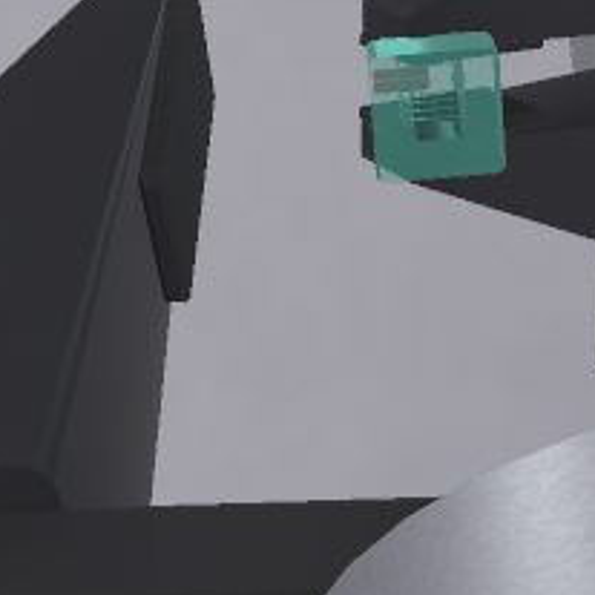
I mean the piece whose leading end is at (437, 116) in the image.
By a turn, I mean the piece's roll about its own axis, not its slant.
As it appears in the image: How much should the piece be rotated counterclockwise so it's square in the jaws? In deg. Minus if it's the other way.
-5
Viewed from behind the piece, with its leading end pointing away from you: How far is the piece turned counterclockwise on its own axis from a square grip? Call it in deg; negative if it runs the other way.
-5
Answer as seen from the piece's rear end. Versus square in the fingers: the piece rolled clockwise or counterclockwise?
clockwise
